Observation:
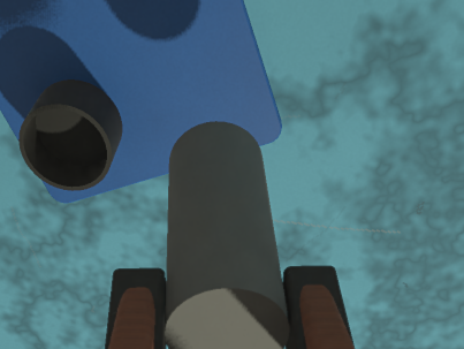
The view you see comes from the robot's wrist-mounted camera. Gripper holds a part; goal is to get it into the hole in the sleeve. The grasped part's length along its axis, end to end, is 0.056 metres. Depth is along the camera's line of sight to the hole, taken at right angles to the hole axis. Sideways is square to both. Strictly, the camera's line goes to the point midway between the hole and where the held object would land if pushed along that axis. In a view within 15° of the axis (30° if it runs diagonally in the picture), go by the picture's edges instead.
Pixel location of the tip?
(215, 164)

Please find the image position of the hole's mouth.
(65, 149)

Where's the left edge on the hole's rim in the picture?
(24, 133)

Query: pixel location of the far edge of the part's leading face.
(199, 201)

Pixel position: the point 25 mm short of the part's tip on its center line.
(220, 229)

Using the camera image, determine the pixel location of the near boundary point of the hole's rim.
(75, 112)

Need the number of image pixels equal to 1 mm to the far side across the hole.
3.3

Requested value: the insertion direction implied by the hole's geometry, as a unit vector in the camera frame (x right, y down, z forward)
[0.10, -0.68, 0.73]

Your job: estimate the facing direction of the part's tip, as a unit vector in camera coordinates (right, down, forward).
[-0.02, -0.72, 0.70]

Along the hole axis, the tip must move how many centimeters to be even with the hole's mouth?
1.7 cm

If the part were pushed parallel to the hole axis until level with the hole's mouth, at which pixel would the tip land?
(221, 131)

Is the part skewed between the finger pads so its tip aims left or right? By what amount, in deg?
0°

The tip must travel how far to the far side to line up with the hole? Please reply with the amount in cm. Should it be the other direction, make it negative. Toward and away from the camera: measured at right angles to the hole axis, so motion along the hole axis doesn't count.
2.1

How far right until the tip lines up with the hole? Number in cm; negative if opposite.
-3.6

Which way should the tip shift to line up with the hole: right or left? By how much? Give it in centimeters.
3.6 cm left

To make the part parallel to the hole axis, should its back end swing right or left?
Left

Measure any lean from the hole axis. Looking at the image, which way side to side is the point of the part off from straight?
Left
